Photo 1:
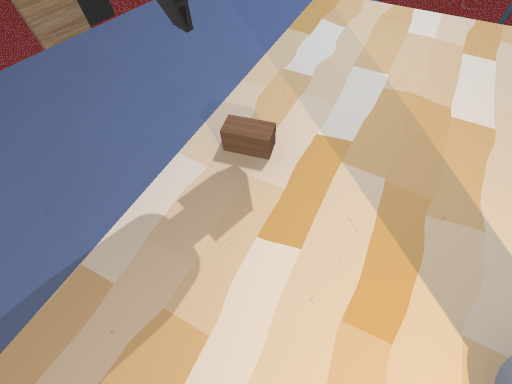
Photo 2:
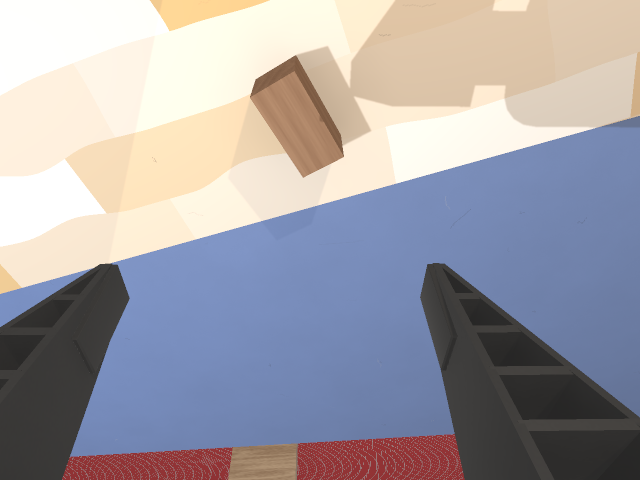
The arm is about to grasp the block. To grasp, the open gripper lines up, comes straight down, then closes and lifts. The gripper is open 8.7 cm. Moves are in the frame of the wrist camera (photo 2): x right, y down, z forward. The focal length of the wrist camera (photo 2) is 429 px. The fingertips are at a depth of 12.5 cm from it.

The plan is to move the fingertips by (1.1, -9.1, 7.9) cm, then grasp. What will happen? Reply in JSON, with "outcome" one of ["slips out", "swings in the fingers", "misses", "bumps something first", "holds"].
{"outcome": "holds"}

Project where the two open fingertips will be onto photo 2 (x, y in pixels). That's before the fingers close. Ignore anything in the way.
(224, 73) and (407, 74)

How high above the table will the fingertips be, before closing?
1.4 cm
